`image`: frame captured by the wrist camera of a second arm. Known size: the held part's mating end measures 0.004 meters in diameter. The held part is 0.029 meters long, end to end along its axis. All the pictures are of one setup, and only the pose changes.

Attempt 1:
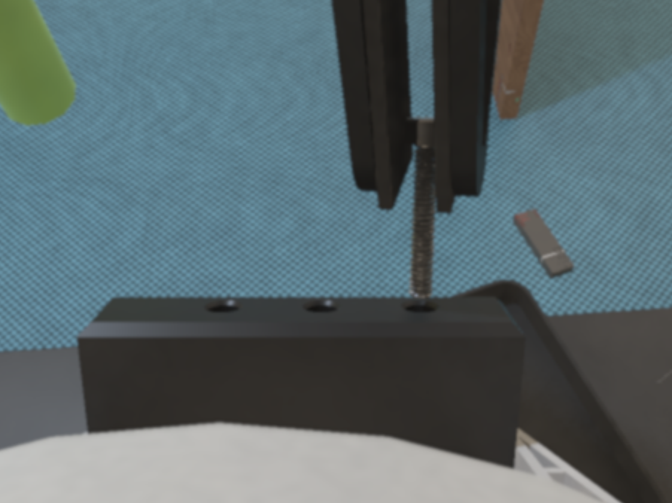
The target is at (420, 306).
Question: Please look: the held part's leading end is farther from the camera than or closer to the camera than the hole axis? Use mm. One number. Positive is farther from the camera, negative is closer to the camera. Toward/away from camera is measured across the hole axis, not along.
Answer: 0.0
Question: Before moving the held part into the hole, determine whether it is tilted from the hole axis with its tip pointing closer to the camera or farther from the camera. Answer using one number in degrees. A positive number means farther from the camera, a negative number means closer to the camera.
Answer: 0
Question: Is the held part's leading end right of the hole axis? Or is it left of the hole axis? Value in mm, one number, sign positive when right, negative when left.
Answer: 0.0

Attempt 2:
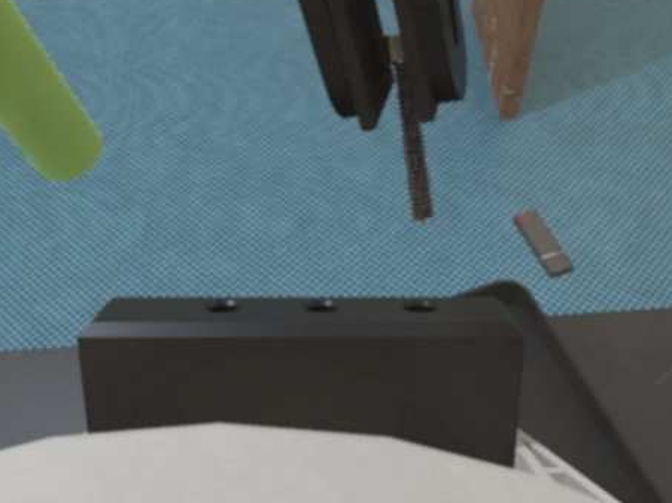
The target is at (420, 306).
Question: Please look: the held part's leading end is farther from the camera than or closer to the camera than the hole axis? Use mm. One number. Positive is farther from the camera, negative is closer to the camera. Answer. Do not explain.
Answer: 0.1
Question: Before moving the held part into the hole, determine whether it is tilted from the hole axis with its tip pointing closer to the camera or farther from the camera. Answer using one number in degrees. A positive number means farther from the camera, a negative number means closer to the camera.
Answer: -1
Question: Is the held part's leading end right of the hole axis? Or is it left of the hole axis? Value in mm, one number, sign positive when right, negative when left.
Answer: 0.0

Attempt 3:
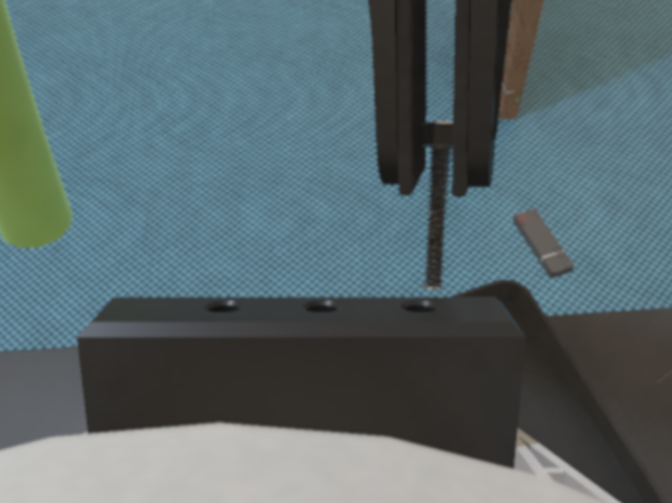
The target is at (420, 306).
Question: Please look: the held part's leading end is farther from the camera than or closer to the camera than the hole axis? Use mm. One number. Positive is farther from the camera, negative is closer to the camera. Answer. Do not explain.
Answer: 7.8
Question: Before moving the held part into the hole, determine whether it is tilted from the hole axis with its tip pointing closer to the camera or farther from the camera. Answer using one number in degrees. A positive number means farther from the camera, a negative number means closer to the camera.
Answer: -14
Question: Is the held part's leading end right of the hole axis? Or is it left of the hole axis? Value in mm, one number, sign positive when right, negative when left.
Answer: 2.1

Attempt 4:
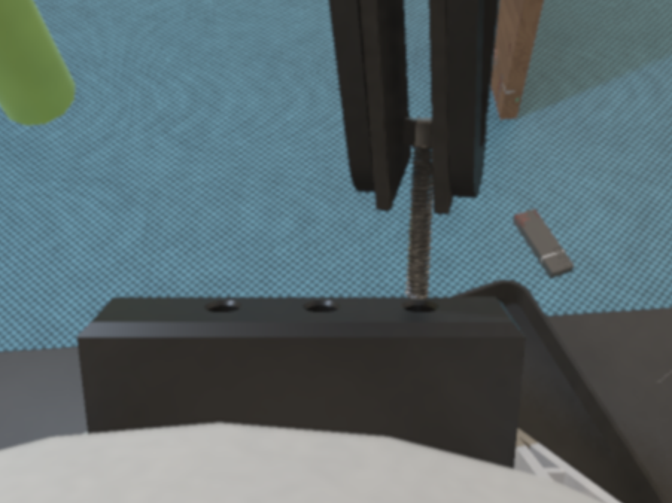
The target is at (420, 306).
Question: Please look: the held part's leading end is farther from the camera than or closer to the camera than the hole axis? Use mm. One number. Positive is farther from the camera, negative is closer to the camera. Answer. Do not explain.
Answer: -0.1
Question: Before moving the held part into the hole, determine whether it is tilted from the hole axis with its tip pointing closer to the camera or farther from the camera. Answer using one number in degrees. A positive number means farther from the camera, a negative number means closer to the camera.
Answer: 0
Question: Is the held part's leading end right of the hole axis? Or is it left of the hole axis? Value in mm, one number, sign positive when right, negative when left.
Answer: -0.6

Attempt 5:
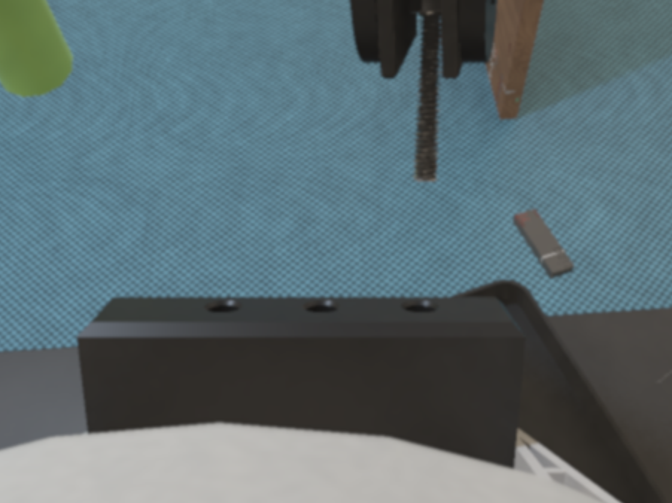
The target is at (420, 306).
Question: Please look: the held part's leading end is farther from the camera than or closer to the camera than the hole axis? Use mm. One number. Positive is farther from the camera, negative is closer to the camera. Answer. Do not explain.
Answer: 0.0
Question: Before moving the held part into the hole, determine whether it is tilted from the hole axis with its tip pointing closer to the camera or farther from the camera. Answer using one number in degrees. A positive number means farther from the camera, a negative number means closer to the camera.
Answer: 0
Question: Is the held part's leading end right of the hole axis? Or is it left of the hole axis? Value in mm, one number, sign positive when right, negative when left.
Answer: 0.0

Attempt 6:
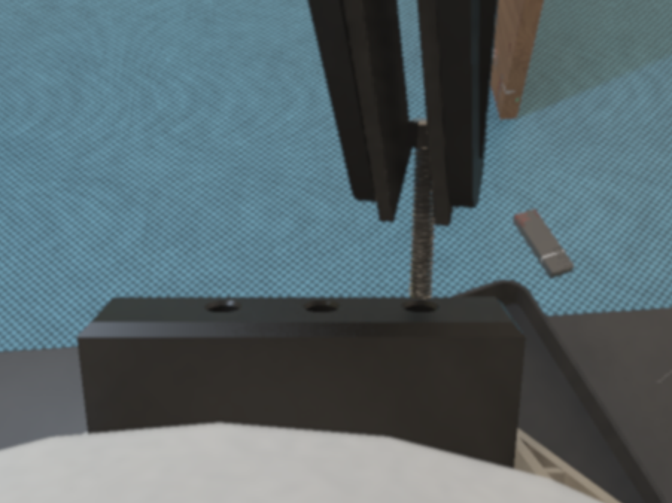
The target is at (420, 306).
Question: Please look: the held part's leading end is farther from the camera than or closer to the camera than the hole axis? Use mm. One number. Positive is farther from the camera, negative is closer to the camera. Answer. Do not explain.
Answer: 0.1
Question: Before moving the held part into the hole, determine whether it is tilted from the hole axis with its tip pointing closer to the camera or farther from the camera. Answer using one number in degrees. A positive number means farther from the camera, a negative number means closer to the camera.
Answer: 0
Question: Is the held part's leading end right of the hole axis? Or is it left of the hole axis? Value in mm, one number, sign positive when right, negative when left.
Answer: 0.0
